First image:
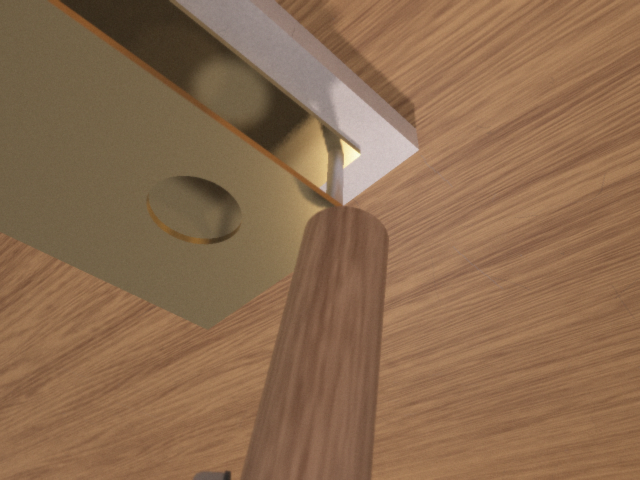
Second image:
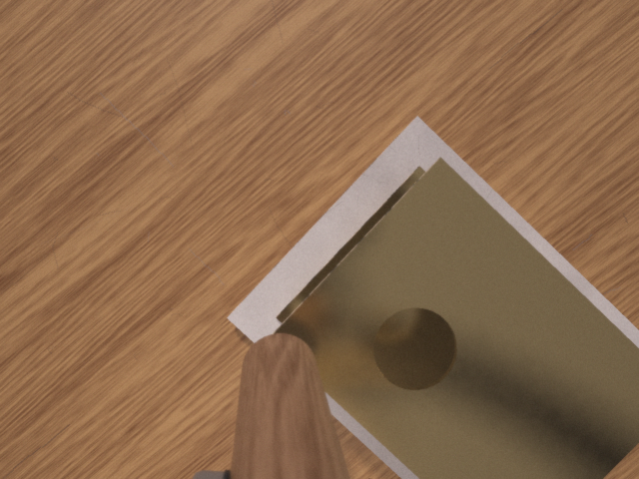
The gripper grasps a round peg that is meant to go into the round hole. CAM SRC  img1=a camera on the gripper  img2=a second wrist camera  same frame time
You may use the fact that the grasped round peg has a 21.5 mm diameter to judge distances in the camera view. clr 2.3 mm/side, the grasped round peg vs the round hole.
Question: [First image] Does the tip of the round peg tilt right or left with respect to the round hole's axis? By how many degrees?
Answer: right, 7°
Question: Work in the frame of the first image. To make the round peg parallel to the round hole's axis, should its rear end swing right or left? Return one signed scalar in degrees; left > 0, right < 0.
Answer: -7
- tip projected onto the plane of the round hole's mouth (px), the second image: (281, 357)
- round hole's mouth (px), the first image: (194, 212)
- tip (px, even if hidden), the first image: (346, 233)
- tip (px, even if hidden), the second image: (279, 366)
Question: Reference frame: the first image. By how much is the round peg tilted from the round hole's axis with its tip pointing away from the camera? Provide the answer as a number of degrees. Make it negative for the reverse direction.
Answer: 2
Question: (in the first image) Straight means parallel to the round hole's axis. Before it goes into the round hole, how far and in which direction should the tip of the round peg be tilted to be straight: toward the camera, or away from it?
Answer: 2° toward the camera
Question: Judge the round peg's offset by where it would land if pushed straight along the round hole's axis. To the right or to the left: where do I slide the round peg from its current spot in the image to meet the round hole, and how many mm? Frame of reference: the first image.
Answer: To the left, 40.3 mm
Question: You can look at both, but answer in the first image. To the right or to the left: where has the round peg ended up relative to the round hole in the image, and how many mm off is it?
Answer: To the right, 40.3 mm
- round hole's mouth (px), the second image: (415, 349)
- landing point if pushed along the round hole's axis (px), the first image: (347, 208)
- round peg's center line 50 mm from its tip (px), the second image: (287, 462)
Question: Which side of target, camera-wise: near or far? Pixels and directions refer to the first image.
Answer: Near.
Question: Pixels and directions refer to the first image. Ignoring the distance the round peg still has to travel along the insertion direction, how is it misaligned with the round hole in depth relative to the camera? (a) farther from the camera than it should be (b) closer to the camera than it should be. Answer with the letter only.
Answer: b
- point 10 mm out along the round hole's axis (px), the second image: (422, 358)
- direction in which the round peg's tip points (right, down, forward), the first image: [0.15, -0.68, 0.72]
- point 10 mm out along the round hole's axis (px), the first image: (186, 239)
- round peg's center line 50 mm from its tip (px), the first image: (316, 417)
